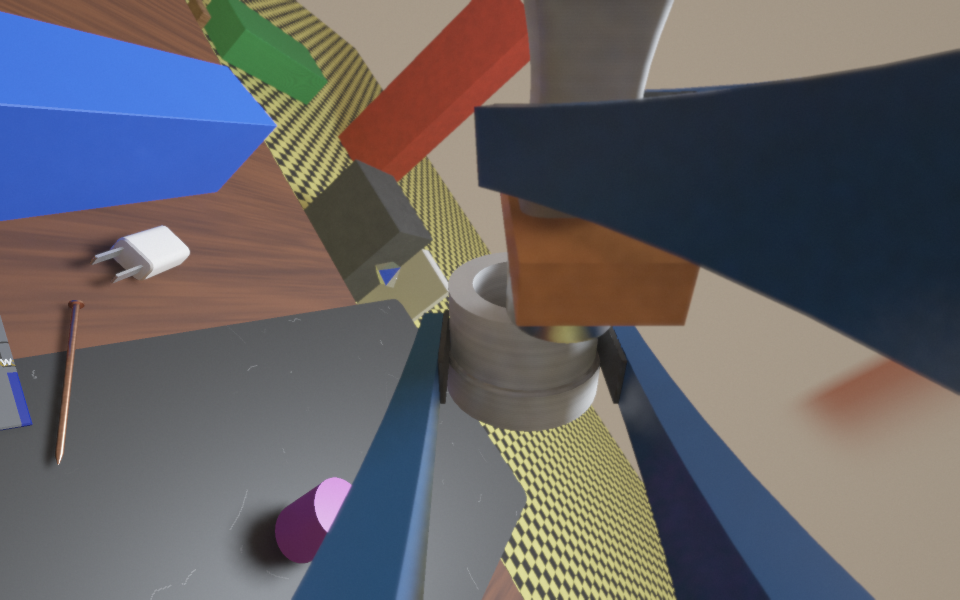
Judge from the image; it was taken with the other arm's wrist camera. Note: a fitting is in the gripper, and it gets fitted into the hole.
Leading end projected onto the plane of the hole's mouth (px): (558, 318)
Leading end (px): (559, 313)
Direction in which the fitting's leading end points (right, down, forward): [0.00, 0.86, 0.50]
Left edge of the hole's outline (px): (473, 279)
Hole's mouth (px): (525, 283)
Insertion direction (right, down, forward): [0.00, 0.86, 0.50]
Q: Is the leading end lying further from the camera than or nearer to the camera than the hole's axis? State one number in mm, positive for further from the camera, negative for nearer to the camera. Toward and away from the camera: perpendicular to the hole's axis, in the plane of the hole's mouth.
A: -14.6
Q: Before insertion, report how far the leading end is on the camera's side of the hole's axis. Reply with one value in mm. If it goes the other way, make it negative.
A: 14.6
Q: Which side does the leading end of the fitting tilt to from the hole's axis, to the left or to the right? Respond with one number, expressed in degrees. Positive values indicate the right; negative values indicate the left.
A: 0
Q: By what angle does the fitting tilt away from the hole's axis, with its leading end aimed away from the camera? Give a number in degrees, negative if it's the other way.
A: 0
